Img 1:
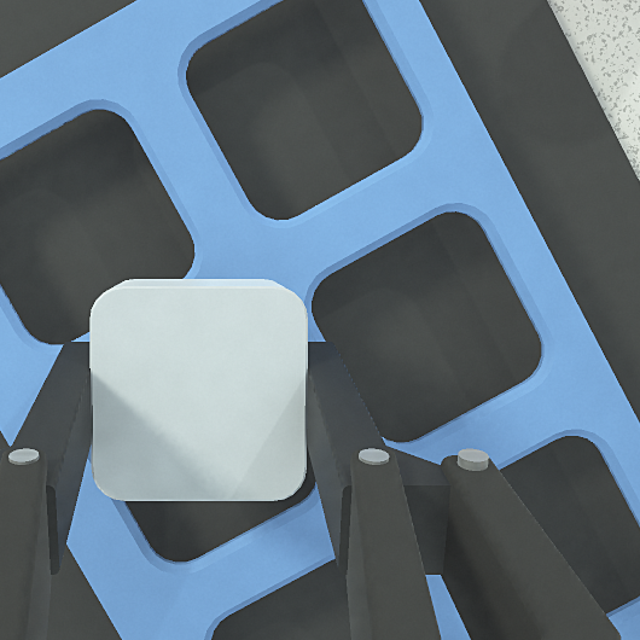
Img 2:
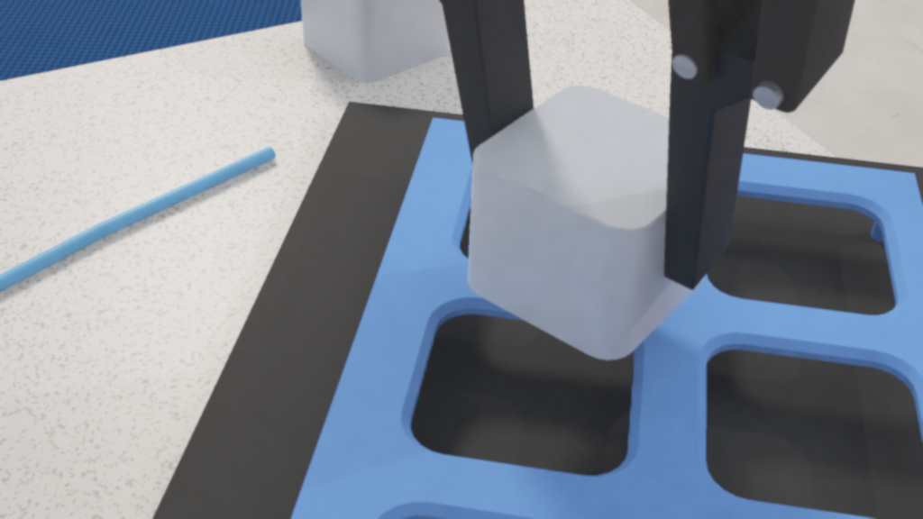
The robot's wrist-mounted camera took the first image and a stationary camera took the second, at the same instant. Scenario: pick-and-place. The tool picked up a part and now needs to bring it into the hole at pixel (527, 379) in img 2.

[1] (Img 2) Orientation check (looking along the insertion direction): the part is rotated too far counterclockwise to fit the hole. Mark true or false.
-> False

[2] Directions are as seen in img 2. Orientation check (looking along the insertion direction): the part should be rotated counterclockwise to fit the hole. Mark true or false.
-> True

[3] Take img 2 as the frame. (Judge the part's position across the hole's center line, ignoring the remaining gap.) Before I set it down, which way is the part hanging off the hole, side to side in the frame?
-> Right

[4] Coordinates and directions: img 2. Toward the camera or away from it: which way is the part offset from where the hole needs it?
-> Away

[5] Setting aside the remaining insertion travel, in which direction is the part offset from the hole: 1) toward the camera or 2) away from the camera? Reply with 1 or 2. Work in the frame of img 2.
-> 2

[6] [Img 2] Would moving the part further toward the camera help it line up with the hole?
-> Yes
